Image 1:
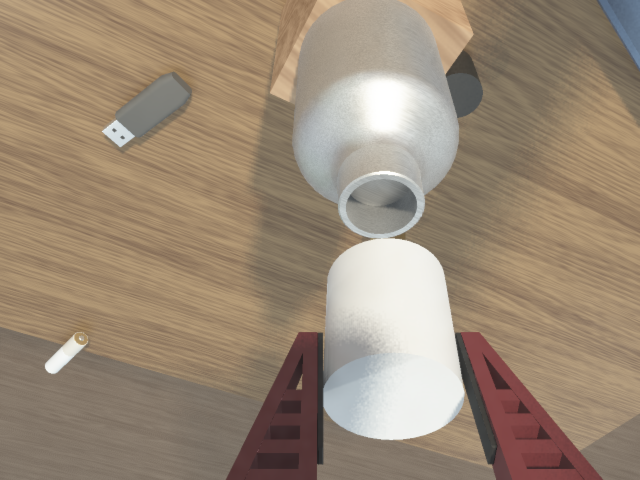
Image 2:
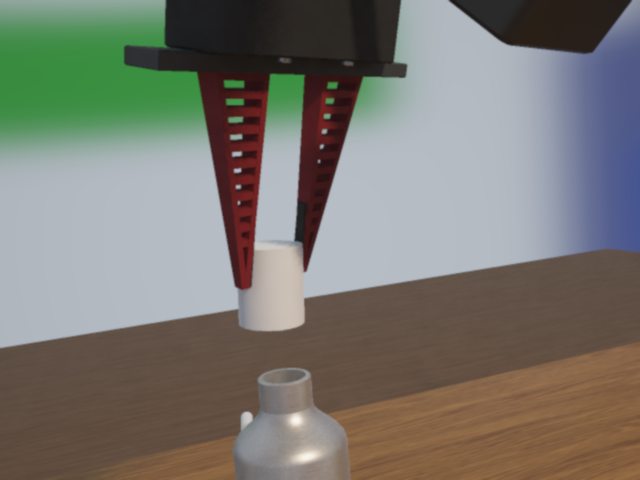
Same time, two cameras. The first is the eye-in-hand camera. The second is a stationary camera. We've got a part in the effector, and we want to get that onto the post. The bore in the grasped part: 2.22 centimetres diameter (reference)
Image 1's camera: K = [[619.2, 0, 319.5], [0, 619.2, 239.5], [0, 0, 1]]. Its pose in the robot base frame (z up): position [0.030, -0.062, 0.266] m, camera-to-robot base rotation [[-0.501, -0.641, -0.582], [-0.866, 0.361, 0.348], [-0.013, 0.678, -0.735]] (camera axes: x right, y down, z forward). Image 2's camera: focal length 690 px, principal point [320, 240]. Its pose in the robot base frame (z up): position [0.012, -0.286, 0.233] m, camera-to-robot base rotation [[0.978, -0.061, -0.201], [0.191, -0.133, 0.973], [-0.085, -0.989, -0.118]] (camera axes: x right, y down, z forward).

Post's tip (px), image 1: [381, 207]
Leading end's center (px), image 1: [385, 282]
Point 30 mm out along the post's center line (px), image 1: [389, 297]
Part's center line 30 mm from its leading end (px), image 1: [392, 390]
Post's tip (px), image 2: [283, 376]
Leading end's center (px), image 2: [271, 322]
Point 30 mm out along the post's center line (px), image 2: [277, 303]
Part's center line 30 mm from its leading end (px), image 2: [269, 249]
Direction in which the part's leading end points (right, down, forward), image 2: [0.02, 0.99, 0.14]
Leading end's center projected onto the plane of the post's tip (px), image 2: [276, 374]
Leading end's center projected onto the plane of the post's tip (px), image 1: [379, 220]
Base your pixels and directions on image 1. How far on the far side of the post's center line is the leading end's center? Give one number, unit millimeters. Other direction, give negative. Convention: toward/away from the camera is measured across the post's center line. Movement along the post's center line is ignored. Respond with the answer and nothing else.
4.1
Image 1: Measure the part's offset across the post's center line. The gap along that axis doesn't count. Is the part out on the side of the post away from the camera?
Yes
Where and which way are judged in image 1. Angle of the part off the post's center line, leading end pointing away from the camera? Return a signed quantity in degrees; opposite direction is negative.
3.6
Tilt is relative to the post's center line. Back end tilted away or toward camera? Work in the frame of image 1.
toward
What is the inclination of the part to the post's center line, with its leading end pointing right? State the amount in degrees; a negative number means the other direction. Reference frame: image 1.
1.1
